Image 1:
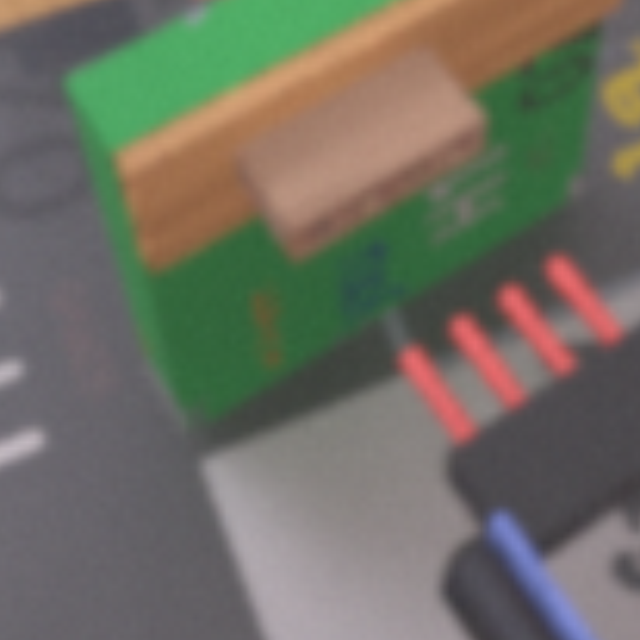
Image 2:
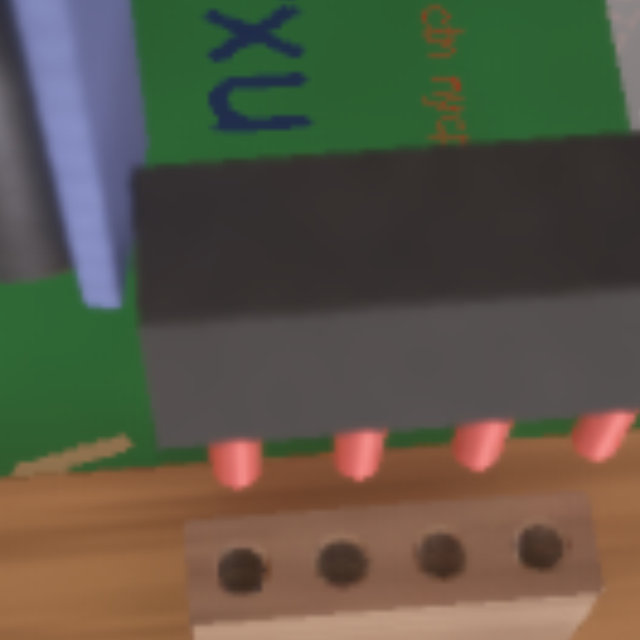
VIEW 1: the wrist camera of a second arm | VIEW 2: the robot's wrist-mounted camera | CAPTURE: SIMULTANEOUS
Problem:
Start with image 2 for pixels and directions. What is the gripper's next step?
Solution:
It's lined up and straight, so slide it straight in.
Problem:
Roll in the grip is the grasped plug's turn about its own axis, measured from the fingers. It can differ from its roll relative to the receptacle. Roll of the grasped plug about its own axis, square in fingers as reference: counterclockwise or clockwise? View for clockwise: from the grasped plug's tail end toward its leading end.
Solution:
counterclockwise
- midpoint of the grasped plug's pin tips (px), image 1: [483, 309]
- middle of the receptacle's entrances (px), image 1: [391, 189]
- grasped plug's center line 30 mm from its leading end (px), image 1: [622, 491]
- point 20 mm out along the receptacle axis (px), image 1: [472, 296]
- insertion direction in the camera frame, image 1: [-0.56, -0.65, 0.52]
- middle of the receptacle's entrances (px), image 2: [392, 556]
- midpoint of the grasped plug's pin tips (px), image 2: [416, 451]
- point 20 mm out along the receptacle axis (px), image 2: [414, 464]
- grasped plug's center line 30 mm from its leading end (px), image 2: [470, 223]
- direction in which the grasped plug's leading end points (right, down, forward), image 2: [0.00, 0.36, 0.93]
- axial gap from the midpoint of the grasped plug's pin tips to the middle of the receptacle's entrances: 23 mm
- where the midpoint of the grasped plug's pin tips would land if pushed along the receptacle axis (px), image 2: [391, 558]
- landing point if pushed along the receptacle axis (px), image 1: [391, 188]
